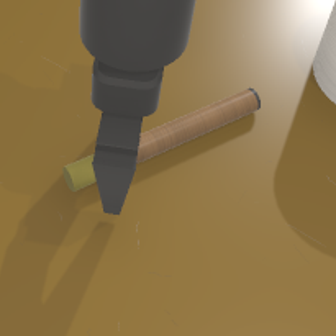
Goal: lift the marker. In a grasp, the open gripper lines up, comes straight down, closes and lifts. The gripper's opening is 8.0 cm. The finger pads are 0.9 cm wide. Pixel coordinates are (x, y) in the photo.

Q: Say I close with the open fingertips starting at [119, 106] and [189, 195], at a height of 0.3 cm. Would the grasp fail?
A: No
